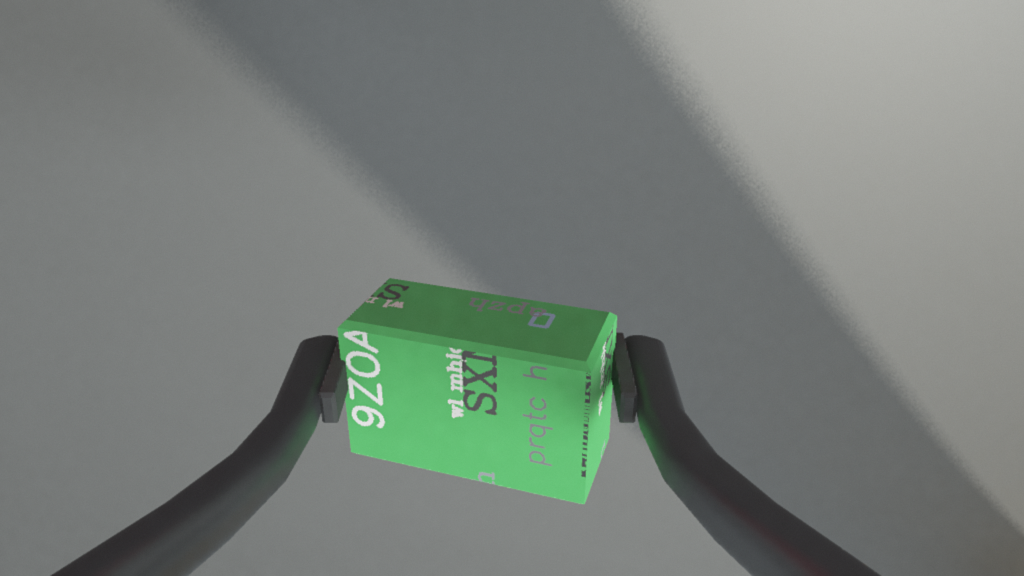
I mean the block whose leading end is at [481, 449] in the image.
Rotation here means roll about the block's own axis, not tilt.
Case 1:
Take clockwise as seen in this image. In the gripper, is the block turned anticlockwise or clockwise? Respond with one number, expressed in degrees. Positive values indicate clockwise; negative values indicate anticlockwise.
18
